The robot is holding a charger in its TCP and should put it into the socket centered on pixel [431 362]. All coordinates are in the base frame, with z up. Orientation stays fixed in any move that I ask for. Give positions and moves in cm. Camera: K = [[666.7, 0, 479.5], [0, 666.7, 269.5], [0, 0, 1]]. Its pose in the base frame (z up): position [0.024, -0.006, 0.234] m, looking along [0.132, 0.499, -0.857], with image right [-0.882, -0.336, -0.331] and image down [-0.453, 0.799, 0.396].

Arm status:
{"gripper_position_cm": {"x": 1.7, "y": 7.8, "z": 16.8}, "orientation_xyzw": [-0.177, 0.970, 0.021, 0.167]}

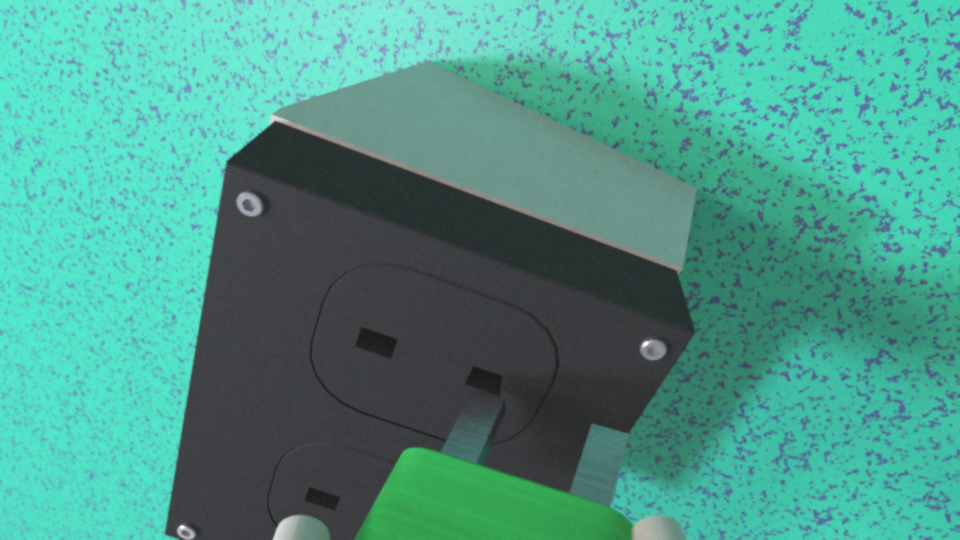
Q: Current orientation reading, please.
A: [-0.177, 0.970, 0.021, 0.167]
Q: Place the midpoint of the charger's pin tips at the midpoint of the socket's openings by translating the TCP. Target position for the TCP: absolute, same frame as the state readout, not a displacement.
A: {"x": 4.0, "y": 8.2, "z": 16.5}
